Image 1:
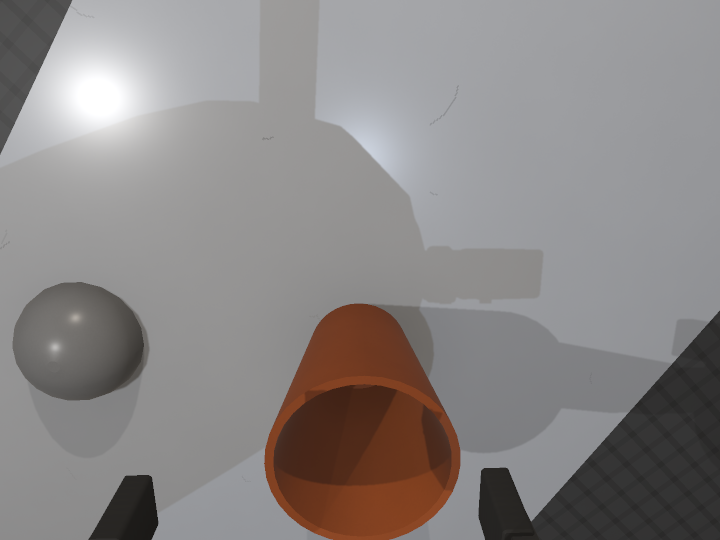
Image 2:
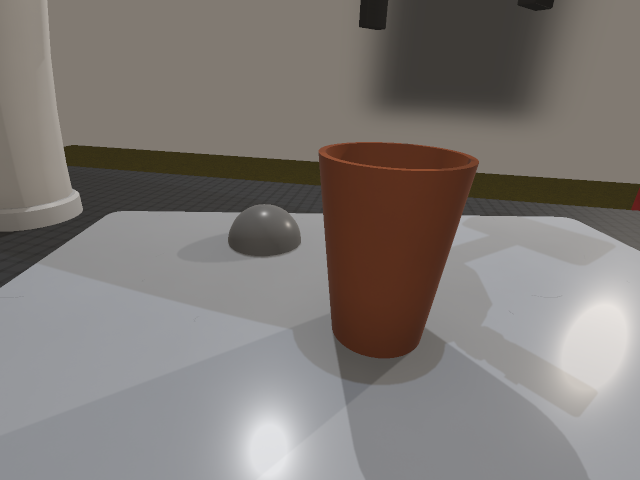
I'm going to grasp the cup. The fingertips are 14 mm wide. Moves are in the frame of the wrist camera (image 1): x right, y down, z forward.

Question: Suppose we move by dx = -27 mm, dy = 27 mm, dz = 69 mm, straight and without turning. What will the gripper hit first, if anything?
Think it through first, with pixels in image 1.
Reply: Path of the gripper's tip: (318, 496) to (261, 495)
Height above the table: 167 mm to 108 mm
Nothing is in the way.
Answer: Nothing
